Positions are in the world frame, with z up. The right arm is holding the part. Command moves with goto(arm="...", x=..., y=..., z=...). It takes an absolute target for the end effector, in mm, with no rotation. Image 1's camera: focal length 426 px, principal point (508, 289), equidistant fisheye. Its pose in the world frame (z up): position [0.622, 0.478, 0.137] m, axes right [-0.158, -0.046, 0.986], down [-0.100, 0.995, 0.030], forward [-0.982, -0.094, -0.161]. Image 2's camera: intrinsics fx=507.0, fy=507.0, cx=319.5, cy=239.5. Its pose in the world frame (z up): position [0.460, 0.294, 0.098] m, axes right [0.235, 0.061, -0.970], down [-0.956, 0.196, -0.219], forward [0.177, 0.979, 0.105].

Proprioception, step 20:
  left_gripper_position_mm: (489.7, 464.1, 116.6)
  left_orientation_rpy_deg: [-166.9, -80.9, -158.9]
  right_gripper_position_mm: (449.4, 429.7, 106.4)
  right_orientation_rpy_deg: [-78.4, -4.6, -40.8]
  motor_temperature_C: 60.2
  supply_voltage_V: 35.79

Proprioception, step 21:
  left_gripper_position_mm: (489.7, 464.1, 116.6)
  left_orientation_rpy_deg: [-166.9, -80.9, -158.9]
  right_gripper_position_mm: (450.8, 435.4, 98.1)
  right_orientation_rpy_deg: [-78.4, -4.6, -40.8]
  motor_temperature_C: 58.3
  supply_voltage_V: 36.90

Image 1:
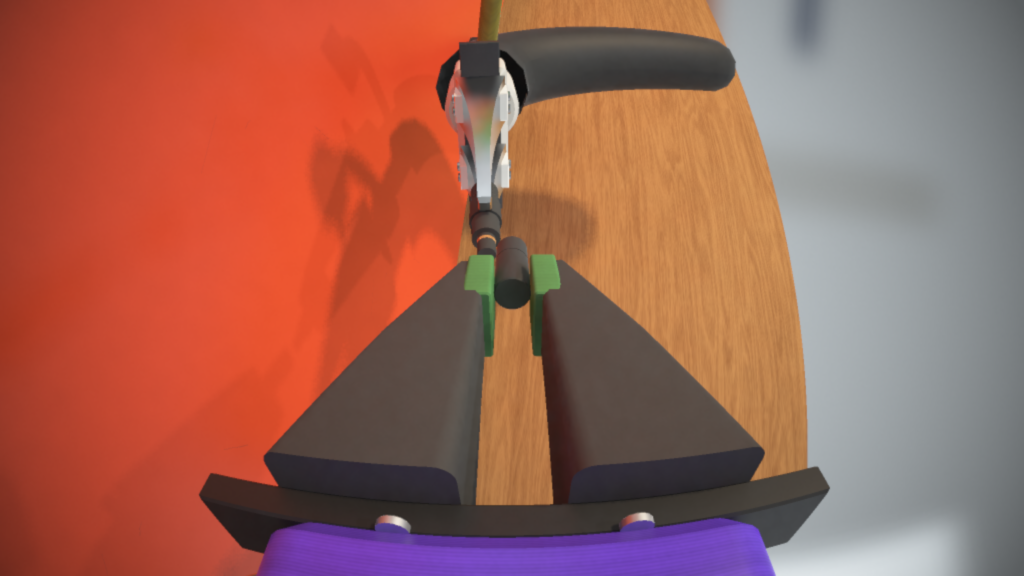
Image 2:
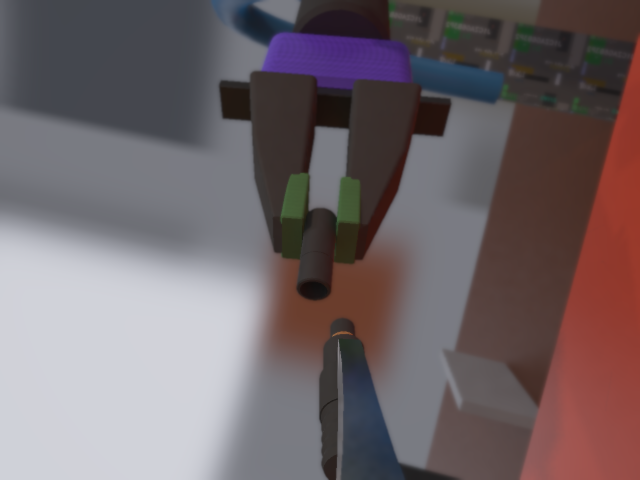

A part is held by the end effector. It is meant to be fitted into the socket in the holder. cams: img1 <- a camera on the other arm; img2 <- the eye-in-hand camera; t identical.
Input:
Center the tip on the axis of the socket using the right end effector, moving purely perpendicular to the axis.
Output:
goto(arm="right", x=452.6, y=430.1, z=107.9)
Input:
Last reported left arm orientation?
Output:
[-166.9, -80.9, -158.9]
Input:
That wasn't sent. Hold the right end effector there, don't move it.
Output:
goto(arm="right", x=450.8, y=435.4, z=98.1)
